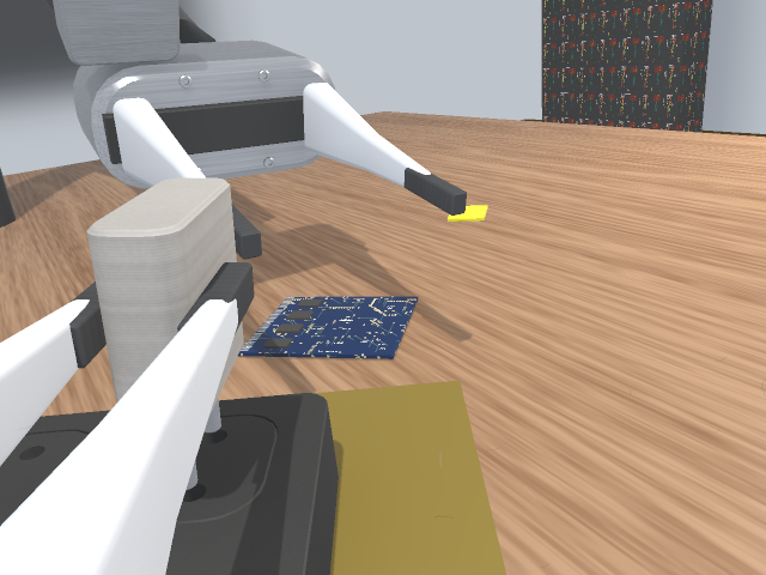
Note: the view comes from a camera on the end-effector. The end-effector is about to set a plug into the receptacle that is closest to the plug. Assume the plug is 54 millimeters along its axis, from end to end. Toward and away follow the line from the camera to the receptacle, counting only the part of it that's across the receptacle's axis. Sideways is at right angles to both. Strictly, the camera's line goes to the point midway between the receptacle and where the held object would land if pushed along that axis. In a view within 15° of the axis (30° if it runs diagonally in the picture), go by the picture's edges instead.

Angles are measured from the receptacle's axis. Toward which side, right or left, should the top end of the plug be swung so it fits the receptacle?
left
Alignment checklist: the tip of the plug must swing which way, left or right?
right
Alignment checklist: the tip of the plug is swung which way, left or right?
left
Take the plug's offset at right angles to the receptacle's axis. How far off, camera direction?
2.2 mm too close to the camera.
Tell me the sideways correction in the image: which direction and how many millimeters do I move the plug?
Right, 0.6 mm
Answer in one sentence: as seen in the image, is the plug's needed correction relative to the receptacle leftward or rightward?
Its needed correction is rightward.
